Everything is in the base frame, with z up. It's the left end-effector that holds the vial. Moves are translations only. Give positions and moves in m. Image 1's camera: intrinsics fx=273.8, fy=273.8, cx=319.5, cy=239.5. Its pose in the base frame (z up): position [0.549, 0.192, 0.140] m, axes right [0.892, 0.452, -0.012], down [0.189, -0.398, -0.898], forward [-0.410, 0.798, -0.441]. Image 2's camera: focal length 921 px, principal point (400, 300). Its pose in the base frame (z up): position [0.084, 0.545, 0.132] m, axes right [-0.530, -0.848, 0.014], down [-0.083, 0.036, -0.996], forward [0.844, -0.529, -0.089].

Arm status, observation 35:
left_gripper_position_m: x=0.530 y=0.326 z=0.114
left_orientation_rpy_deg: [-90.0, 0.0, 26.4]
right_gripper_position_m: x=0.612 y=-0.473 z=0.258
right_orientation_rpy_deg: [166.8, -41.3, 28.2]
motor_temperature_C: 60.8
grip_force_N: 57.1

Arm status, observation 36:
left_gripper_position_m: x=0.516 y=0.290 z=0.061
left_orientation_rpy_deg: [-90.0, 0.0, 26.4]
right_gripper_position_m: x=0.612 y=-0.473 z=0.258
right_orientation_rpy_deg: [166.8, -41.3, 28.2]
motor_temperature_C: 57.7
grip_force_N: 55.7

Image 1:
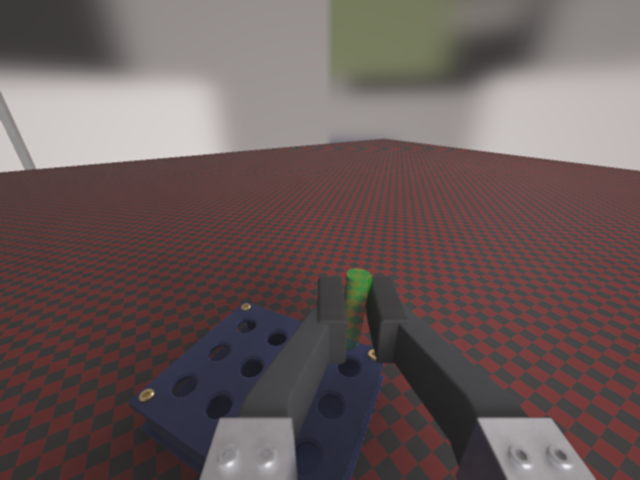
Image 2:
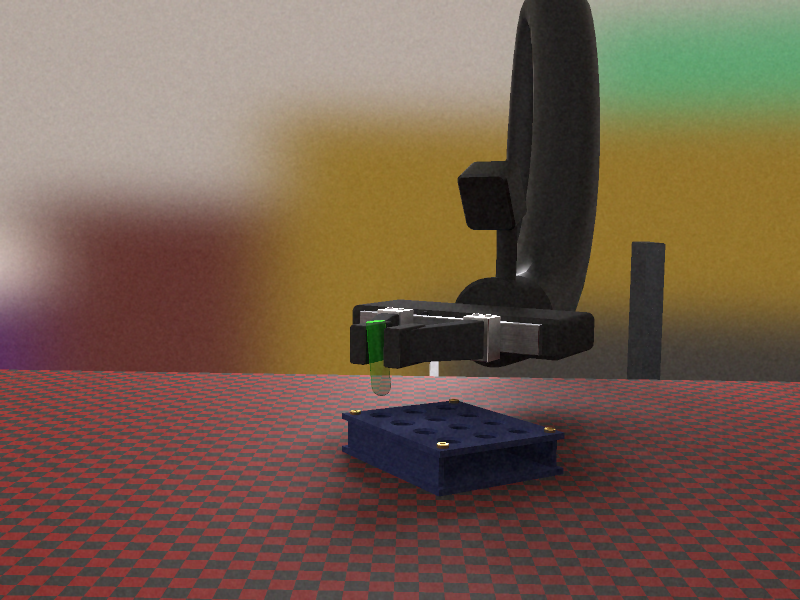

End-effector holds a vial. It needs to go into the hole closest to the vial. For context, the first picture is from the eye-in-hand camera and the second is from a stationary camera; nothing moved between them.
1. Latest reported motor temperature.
57.7 C
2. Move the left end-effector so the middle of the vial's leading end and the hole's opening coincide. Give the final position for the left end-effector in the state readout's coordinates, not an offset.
x=0.518 y=0.289 z=0.050
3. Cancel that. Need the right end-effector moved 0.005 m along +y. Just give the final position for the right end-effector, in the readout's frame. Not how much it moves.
x=0.612 y=-0.468 z=0.258
